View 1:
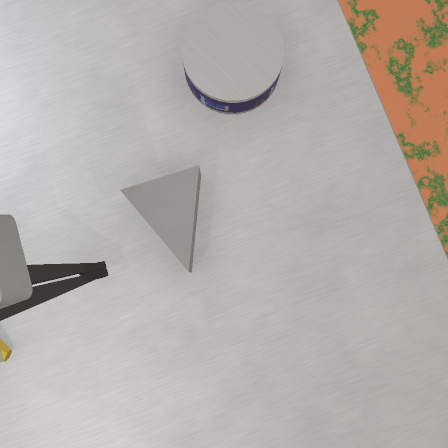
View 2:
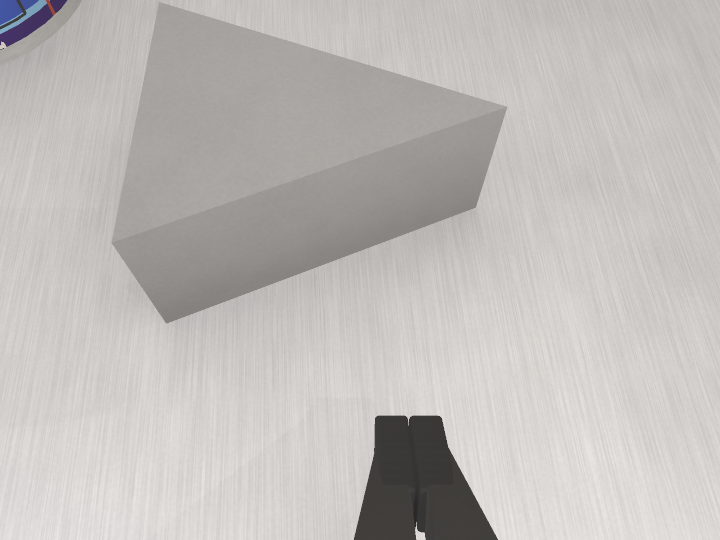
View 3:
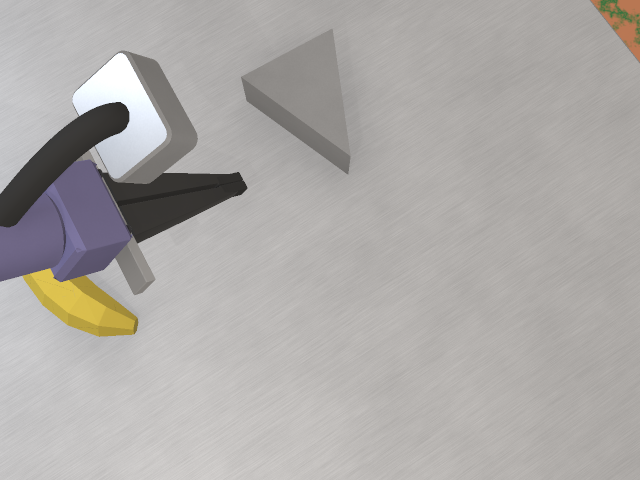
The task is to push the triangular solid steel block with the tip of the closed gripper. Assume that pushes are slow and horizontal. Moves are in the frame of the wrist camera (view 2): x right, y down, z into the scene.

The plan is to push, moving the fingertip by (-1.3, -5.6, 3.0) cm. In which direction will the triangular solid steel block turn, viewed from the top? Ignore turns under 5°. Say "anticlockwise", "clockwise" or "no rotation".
anticlockwise

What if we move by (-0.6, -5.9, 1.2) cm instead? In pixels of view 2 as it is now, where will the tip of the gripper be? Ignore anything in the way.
(371, 135)

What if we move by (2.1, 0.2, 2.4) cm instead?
(493, 416)
